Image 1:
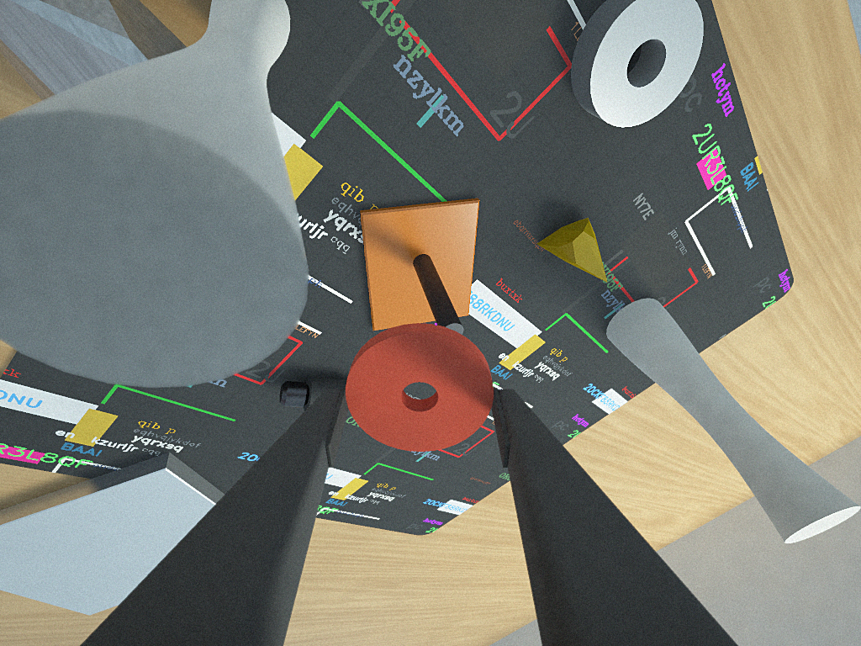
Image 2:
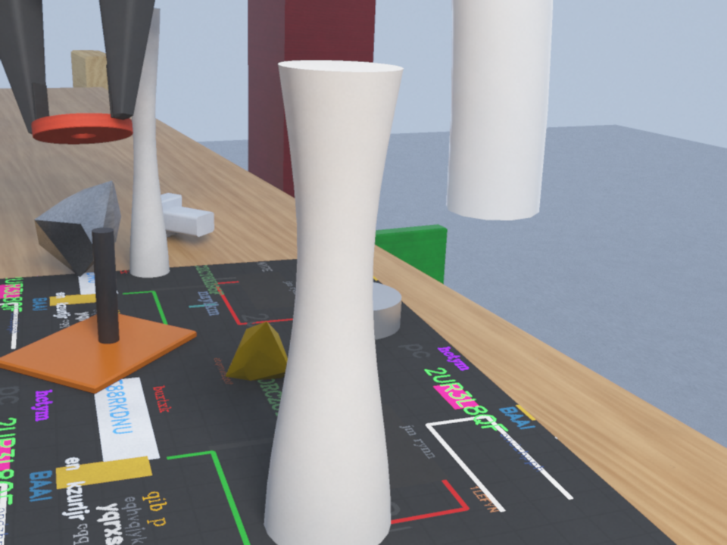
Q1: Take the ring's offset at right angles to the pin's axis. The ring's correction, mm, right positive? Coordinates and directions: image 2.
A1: 5.5 mm
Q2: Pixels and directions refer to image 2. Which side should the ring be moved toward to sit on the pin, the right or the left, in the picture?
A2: right
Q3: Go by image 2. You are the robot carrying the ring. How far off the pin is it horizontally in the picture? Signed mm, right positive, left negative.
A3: -5.5 mm
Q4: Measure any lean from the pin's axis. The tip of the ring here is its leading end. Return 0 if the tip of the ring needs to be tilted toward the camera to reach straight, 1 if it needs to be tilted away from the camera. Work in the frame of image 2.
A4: 1
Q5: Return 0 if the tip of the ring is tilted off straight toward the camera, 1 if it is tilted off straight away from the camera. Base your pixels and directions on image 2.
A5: 0
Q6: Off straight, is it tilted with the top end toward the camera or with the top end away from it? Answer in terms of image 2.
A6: Top away
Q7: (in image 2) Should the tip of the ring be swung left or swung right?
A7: It should be swung left.
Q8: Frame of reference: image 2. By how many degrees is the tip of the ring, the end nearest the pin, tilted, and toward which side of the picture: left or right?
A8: 2° to the right
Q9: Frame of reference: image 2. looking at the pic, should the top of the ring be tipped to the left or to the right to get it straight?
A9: right
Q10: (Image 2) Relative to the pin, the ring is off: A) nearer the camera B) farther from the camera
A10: B
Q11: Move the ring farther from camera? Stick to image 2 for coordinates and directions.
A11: No
